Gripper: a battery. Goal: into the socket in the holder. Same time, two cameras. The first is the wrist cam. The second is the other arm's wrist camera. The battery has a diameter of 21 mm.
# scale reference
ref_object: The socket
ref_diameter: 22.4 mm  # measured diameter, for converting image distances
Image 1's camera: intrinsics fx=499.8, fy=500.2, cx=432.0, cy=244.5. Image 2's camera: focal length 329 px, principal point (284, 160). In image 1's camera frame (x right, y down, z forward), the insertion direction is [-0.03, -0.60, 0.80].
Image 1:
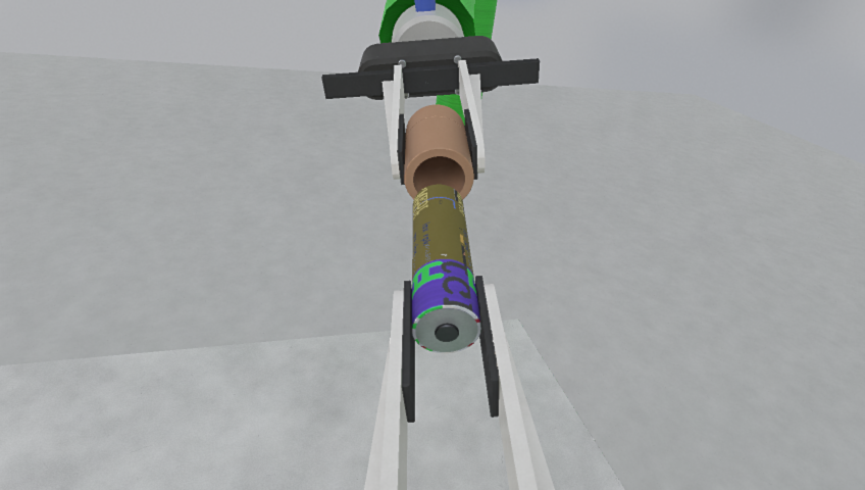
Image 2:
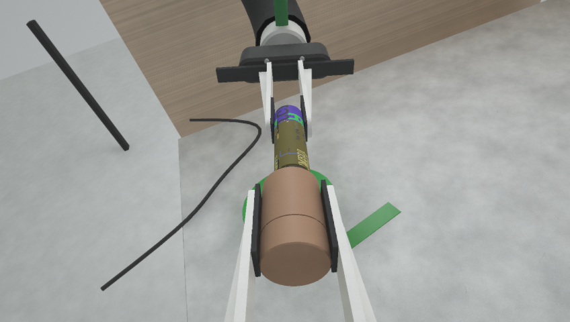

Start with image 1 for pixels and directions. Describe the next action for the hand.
Move the battery 1.3 mm right and 4.6 mm towards the camera. Then slide it straight in.
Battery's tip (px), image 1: (438, 206)
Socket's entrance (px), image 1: (439, 179)
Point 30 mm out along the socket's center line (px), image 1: (442, 218)
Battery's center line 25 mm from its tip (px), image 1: (440, 242)
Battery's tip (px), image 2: (292, 178)
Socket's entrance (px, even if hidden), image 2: (290, 188)
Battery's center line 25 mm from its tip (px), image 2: (290, 152)
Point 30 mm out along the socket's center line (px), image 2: (288, 155)
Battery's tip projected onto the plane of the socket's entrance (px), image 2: (293, 194)
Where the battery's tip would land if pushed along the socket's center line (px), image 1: (436, 189)
